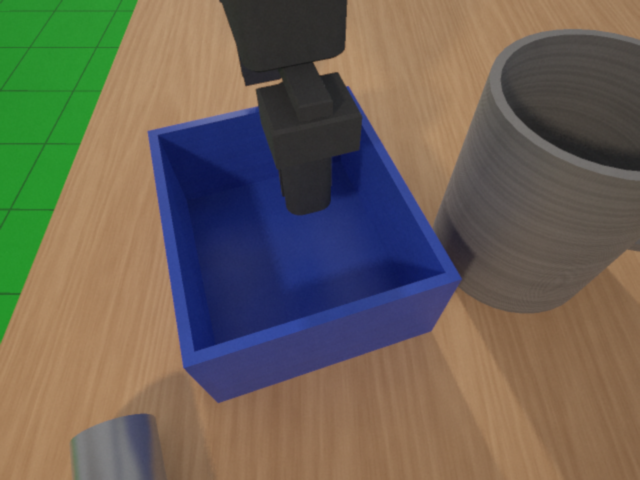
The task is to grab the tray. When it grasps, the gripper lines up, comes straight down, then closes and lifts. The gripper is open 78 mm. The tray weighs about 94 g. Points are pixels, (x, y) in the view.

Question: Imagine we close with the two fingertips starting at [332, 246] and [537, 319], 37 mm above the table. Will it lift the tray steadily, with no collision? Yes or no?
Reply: Yes
